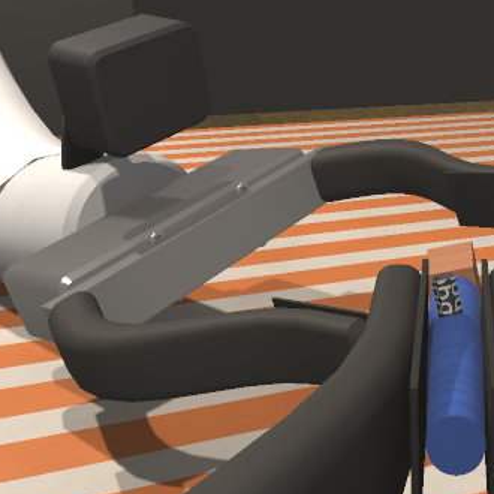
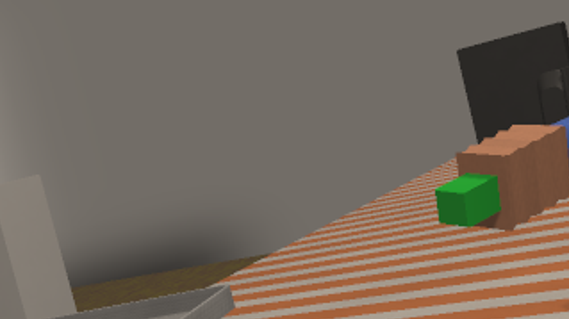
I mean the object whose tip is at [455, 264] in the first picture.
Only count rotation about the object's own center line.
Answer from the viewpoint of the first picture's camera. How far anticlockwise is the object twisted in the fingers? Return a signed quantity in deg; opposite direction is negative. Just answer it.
+11
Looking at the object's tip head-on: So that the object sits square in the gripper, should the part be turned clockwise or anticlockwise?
anticlockwise
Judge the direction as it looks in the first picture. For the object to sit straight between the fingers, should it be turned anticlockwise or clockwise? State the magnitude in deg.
clockwise, 11°
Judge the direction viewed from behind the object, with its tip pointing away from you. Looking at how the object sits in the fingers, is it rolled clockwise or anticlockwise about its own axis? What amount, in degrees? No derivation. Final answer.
anticlockwise, 11°
